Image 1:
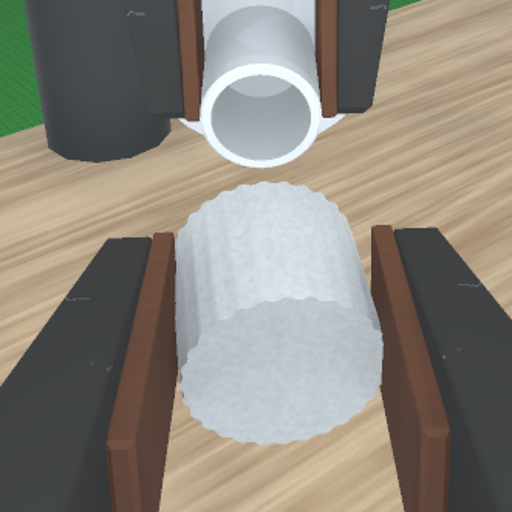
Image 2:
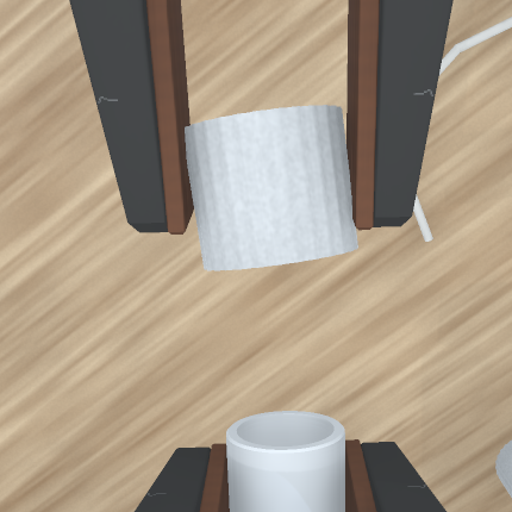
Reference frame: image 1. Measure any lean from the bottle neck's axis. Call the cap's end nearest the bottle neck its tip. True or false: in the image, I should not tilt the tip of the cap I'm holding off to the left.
True
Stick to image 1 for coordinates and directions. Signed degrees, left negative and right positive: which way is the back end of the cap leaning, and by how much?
+6.5°
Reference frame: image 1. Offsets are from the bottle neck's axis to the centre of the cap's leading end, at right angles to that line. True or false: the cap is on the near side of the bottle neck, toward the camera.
False
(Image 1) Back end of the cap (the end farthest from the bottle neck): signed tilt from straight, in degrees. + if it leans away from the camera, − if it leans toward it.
1.8°
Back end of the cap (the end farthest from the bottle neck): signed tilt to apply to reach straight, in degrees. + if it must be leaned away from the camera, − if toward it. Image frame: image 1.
-1.8°
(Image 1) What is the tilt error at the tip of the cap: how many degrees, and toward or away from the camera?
1.8° toward the camera
